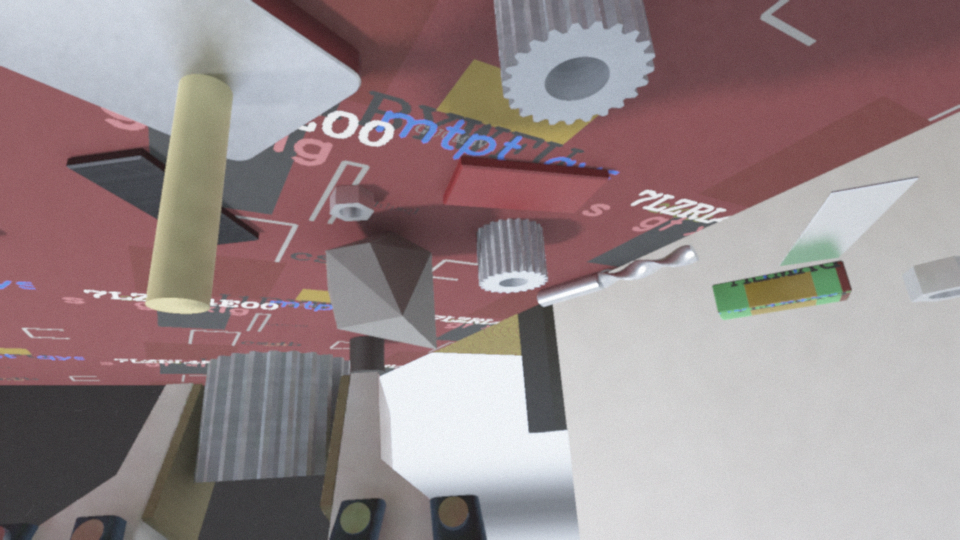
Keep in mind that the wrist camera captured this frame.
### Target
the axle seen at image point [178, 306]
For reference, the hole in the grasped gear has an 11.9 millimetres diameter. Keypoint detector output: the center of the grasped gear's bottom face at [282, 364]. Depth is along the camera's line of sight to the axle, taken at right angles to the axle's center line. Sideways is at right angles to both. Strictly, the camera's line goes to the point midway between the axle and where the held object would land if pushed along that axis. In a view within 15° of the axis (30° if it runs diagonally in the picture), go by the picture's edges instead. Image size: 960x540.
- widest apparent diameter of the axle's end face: 65 px
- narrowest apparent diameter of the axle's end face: 15 px
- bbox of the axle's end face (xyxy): [145, 298, 210, 313]
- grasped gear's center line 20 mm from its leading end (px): [275, 467]
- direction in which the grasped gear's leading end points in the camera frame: [-0.06, -0.94, 0.35]
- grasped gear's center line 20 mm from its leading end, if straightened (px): [276, 467]
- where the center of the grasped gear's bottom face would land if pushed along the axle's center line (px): [285, 320]
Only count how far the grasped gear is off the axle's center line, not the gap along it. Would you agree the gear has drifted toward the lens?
No
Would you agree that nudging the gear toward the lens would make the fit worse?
No
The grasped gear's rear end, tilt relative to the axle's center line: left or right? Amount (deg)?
left, 1°
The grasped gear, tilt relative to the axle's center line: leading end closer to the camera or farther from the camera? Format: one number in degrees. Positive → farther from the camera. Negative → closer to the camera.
1
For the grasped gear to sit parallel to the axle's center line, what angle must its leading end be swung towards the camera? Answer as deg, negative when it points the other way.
1
